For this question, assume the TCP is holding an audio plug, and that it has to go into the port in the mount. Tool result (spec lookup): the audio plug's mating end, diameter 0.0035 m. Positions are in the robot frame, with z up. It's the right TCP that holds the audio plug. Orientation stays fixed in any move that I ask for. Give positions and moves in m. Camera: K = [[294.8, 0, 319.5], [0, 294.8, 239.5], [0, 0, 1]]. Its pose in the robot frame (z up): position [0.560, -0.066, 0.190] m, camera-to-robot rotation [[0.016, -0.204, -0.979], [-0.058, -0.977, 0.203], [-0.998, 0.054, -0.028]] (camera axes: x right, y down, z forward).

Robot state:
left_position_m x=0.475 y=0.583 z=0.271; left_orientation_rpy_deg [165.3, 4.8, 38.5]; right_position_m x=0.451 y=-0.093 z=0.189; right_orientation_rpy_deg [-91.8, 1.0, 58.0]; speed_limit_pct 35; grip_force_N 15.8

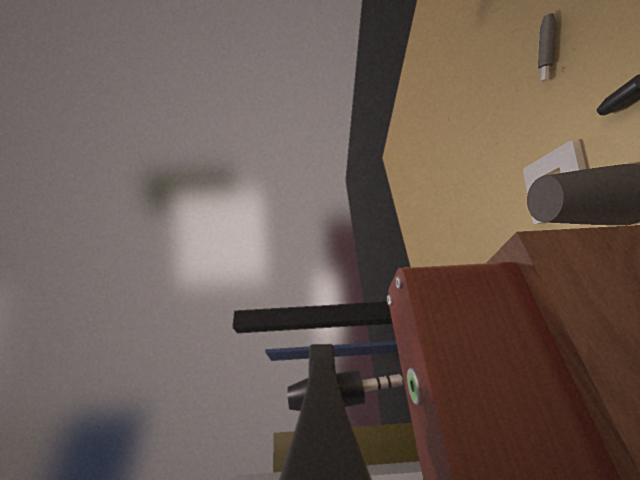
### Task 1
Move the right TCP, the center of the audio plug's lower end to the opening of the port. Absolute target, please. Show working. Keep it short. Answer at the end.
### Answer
Now at x=0.451 y=-0.093 z=0.189
Move by x=0.001 y=-0.002 z=-0.003
x: 0.451 + 0.001 = 0.452
y: -0.093 - 0.002 = -0.095
z: 0.189 - 0.003 = 0.186
Final answer: x=0.452 y=-0.095 z=0.186
